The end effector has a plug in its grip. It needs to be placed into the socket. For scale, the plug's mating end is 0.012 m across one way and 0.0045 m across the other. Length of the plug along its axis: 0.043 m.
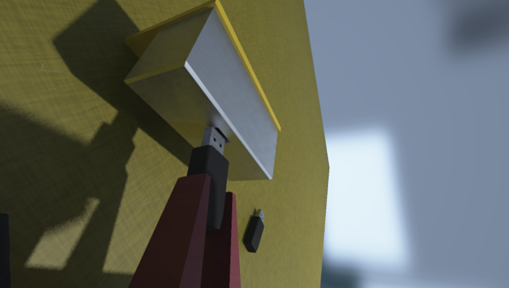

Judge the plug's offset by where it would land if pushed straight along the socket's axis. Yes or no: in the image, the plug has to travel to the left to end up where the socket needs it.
No
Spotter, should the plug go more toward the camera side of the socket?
No
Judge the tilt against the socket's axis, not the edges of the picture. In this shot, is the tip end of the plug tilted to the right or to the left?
It's tilted to the left.
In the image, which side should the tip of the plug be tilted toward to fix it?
Right
